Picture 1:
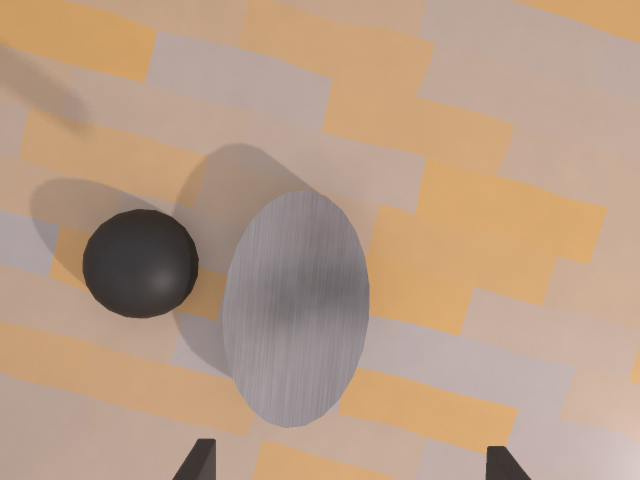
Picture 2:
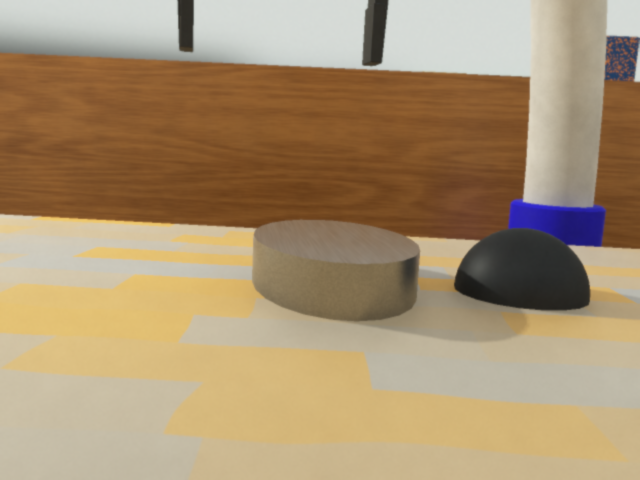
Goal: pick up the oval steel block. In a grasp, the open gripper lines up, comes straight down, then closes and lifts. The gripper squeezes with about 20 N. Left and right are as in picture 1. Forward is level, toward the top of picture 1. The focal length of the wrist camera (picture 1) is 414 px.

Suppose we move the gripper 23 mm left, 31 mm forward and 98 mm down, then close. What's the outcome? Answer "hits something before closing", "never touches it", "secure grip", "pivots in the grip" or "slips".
secure grip

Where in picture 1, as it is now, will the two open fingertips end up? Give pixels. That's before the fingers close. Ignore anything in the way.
[219, 304] and [377, 308]

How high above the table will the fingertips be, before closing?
13 mm
